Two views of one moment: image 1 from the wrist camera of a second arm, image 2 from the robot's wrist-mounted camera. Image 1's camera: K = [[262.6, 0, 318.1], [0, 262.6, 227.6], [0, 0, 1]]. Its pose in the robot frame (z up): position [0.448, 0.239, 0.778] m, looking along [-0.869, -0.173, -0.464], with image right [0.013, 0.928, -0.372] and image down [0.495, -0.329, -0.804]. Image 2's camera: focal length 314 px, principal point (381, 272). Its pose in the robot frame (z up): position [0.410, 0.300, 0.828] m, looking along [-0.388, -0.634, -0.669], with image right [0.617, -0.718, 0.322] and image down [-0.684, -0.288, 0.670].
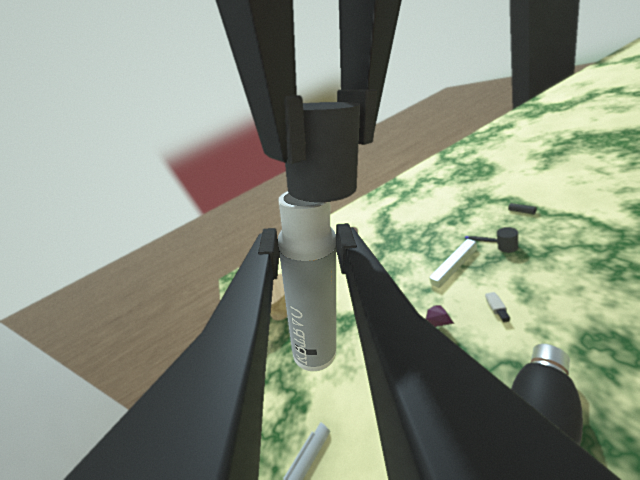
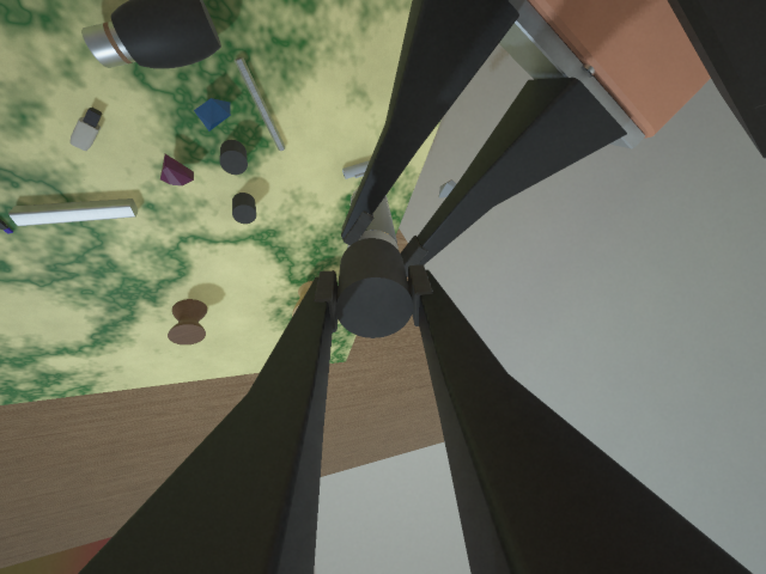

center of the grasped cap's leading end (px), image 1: (322, 188)
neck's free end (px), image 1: (304, 197)
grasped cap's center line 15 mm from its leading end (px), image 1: (320, 143)
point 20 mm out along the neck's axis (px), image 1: (300, 141)
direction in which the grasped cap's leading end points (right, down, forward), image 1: [0.03, 0.87, 0.50]
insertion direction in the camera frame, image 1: [0.03, 0.87, 0.50]
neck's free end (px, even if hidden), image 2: (375, 278)
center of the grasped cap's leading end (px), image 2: (371, 266)
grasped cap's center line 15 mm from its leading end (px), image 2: (373, 289)
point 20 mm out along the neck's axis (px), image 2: (377, 309)
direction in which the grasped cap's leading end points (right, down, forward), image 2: [-0.06, -0.53, 0.84]
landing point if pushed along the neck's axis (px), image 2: (371, 258)
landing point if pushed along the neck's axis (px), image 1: (322, 203)
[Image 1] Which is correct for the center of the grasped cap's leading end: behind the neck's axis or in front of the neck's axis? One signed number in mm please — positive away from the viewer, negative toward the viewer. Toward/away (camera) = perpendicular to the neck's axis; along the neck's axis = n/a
-6
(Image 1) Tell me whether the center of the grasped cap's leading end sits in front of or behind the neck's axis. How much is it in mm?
6 mm in front
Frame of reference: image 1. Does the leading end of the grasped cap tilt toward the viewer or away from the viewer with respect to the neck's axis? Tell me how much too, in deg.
0.0°
